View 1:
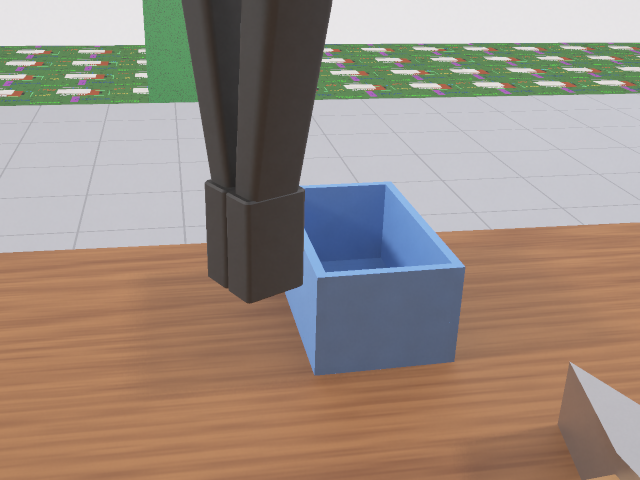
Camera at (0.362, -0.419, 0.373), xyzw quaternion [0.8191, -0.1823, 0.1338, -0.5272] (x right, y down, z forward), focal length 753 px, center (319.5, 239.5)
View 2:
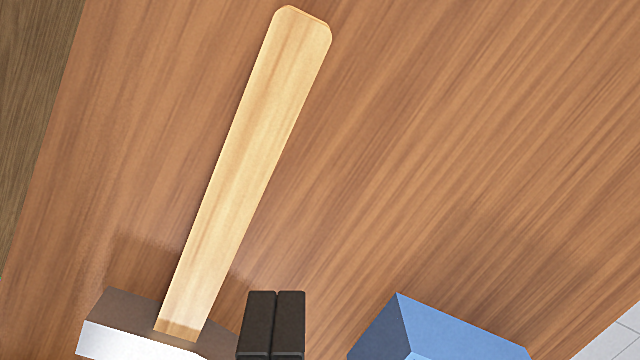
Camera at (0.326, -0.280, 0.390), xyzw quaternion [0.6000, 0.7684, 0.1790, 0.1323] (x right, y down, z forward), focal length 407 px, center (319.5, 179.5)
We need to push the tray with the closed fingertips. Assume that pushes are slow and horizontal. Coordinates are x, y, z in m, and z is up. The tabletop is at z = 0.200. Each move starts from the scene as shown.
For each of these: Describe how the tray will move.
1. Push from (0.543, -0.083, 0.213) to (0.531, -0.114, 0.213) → It slides along with almost no turn.
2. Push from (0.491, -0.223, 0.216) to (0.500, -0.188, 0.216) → It slides along with almost no turn.
